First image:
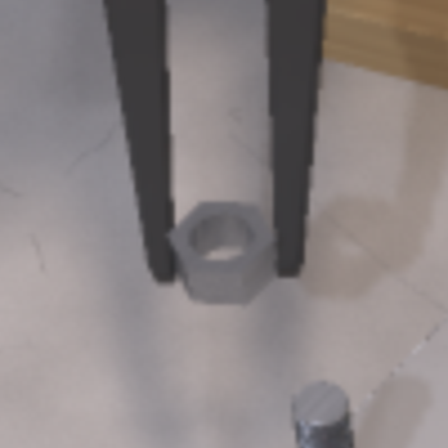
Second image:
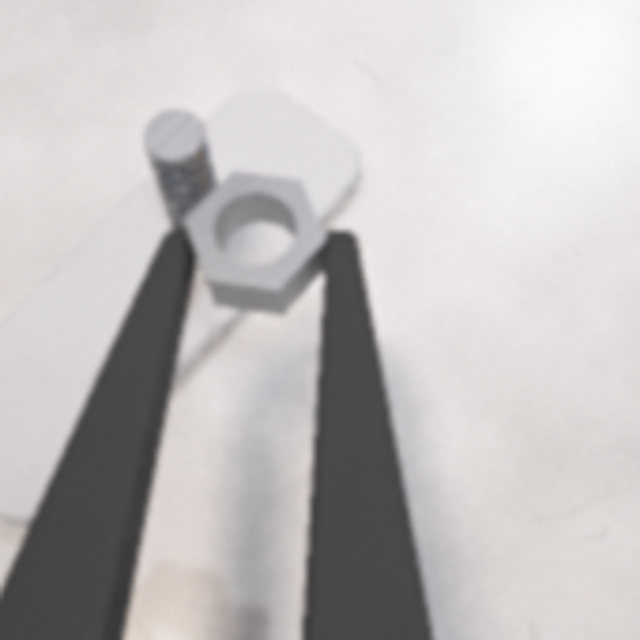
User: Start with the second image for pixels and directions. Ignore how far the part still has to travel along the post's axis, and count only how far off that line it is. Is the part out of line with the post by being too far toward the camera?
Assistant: Yes
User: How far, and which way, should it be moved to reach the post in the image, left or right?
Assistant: 7.7 mm left
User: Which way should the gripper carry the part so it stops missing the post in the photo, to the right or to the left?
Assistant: It should carry it to the left.
